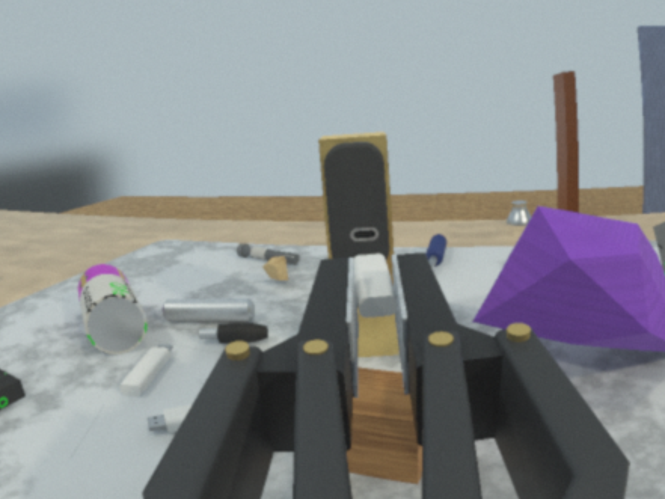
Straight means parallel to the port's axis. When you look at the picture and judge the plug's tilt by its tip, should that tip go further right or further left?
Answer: The tip should go further right.
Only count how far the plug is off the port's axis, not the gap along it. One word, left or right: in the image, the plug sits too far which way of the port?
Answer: right
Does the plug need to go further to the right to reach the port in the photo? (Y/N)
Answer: N
